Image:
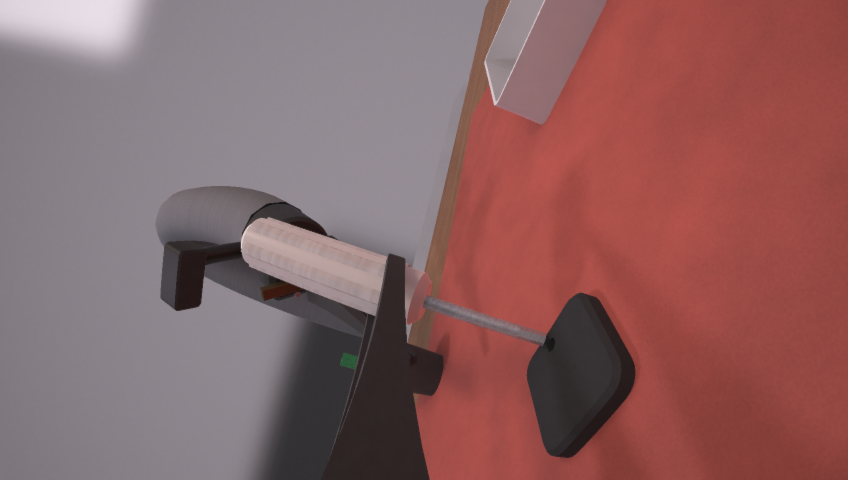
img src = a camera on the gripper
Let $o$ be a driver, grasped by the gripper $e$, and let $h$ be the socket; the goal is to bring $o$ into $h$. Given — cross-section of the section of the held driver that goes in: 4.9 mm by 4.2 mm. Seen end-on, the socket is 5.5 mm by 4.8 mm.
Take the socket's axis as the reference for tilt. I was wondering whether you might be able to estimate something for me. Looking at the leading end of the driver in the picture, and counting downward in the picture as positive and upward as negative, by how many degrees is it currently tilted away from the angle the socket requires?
+3°

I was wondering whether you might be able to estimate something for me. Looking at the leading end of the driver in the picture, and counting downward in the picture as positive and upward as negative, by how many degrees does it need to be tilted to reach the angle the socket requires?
-3°

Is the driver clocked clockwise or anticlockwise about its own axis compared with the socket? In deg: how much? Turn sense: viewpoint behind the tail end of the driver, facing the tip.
Hard to tell from this view: somewhere between 24° clockwise and 10° anticlockwise. I'd look again from closer, or from another side.

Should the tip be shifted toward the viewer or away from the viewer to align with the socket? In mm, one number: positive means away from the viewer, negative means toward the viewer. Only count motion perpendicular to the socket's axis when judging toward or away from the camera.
-3.7

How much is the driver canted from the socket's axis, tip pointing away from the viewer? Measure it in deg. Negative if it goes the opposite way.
-21

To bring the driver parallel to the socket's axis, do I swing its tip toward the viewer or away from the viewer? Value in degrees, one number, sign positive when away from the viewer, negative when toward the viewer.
21
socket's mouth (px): [551, 344]
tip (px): [545, 340]
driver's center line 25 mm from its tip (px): [478, 319]
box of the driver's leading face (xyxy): [543, 333, 547, 346]
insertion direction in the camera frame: [0.94, 0.30, 0.15]
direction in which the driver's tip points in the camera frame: [0.93, 0.29, -0.22]

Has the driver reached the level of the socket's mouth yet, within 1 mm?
yes
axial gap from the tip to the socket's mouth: 0.8 mm
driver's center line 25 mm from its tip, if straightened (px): [481, 323]
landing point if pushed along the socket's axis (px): [547, 340]
